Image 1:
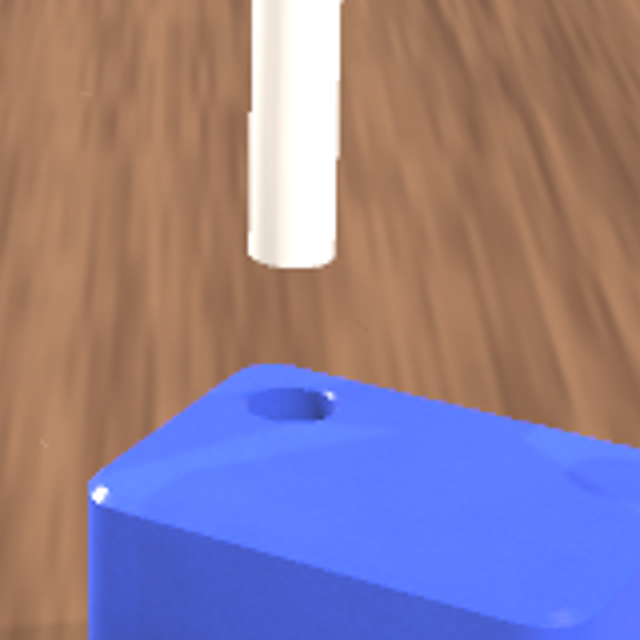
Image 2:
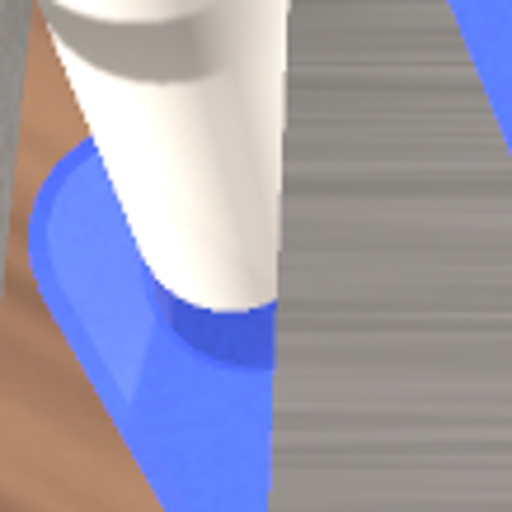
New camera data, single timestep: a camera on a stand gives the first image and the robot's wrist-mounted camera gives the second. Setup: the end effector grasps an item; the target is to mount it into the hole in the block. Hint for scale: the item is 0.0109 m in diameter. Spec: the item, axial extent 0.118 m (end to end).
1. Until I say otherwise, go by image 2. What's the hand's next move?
It's lined up and straight, so push it straight in.
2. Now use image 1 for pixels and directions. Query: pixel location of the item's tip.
(291, 252)
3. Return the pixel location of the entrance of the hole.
(290, 402)
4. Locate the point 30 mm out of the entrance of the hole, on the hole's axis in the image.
(295, 187)
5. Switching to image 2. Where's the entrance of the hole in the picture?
(247, 263)
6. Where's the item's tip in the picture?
(231, 212)
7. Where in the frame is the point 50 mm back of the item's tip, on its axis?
(183, 29)
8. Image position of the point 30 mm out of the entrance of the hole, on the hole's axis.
(226, 179)
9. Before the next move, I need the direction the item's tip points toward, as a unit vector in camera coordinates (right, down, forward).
[0.02, 0.33, 0.94]
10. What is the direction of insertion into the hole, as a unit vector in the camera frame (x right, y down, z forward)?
[0.02, 0.33, 0.94]
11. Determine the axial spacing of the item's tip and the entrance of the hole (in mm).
21 mm
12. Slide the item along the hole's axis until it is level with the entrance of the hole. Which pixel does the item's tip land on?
(245, 268)
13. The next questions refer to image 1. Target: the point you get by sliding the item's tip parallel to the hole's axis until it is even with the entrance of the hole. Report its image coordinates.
(288, 402)
